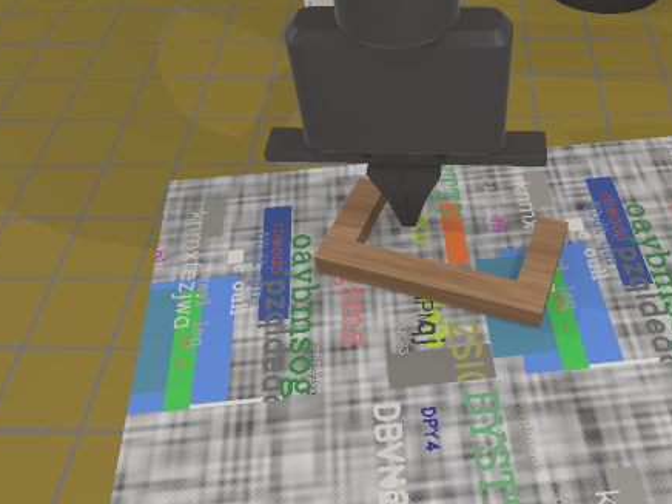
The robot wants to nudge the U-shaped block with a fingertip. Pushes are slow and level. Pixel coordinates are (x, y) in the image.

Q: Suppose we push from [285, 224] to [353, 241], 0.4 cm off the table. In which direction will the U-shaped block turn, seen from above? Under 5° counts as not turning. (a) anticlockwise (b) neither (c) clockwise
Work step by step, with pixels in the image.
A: In the image, it goes mostly right.
The center of mass is at [437, 260].
The push's line passes through the center of mass.
Pushing right, through the center of mass, slides it with almost no turn.
Answer: b
